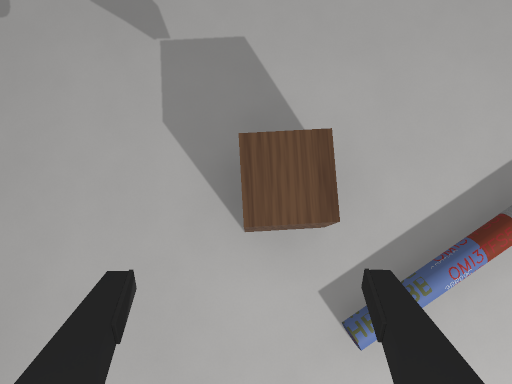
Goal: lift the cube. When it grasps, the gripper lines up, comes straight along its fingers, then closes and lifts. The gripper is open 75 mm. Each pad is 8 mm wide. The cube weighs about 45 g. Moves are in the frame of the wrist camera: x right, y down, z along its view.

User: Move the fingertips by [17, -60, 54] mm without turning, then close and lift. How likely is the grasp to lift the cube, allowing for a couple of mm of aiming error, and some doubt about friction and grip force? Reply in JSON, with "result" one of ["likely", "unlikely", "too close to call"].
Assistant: {"result": "too close to call"}

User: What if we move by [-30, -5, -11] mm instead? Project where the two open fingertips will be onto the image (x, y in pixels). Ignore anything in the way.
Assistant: [28, 269] and [274, 268]
